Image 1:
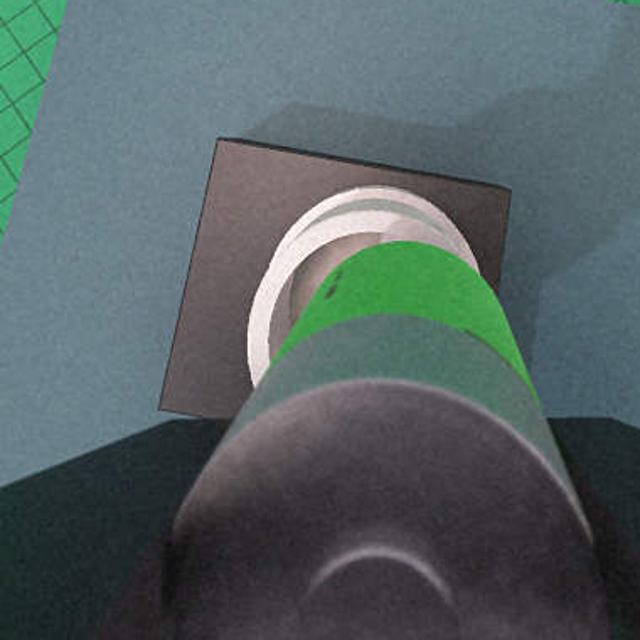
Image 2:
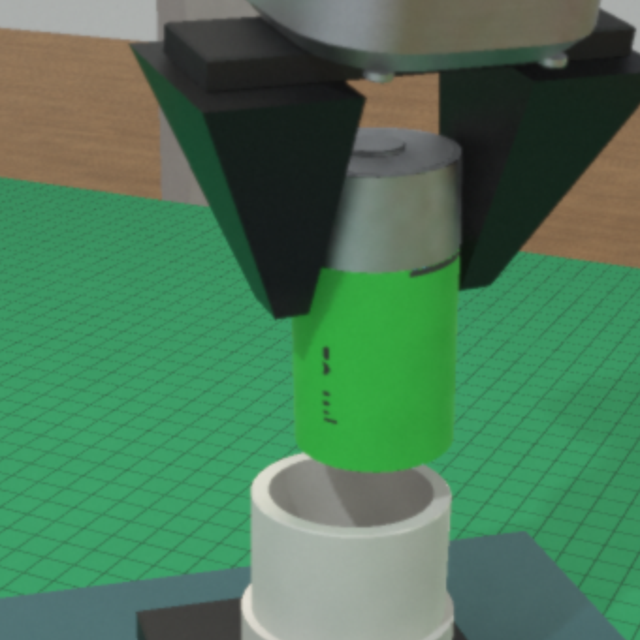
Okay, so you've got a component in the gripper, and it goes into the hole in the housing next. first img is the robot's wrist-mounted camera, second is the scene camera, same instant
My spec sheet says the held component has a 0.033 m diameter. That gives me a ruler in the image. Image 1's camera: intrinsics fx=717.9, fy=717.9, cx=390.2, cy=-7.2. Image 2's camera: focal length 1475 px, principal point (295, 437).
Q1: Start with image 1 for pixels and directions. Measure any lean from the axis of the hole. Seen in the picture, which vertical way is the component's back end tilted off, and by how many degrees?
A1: Down, 2°
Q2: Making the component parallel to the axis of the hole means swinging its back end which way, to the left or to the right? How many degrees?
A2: Right, 3°
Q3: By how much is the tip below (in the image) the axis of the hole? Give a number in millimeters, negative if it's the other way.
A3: -1
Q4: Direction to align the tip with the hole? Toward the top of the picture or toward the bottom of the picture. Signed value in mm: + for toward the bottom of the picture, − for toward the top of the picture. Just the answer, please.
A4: 1
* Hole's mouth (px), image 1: (370, 338)
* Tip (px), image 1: (404, 351)
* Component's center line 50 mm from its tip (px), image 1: (387, 540)
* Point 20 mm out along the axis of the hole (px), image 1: (367, 376)
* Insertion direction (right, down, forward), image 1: [0.00, 0.20, 0.98]
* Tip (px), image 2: (374, 436)
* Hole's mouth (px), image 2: (351, 489)
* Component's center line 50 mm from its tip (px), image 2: (374, 205)
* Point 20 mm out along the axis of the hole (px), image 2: (353, 401)
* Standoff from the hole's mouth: 11 mm
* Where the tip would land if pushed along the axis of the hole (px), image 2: (372, 482)
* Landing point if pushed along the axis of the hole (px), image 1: (403, 333)
